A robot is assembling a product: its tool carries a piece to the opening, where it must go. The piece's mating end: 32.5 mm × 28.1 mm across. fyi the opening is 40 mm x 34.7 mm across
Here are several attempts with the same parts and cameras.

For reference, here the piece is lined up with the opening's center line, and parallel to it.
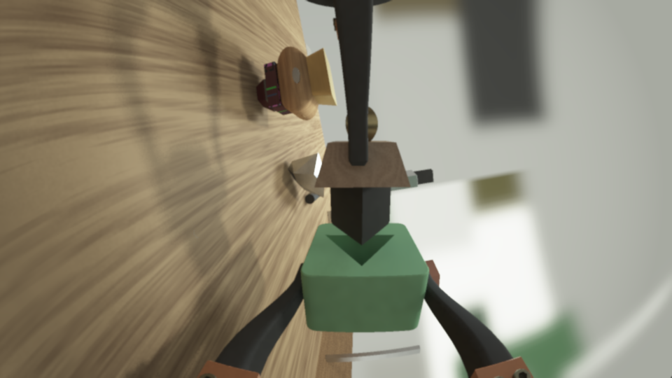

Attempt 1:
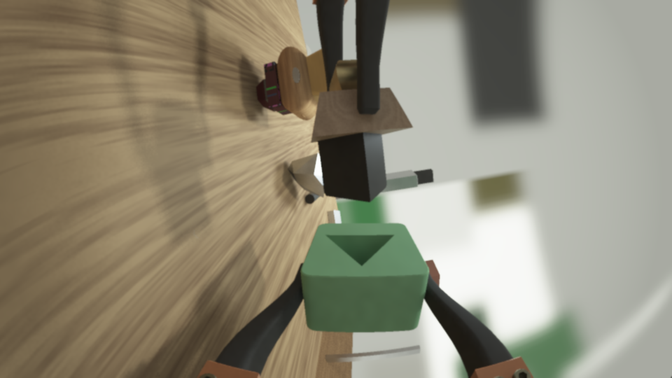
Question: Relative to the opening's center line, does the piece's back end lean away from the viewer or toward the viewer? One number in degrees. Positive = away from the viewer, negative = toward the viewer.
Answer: 3

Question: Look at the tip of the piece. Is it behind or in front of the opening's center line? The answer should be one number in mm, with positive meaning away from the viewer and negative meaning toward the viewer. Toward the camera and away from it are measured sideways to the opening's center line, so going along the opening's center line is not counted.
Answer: -7

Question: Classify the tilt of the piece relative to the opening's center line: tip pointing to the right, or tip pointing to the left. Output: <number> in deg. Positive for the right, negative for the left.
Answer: 6

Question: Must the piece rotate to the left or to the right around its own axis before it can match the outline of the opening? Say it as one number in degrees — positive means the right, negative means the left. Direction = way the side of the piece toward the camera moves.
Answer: -11

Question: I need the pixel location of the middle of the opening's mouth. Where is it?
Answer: (360, 243)
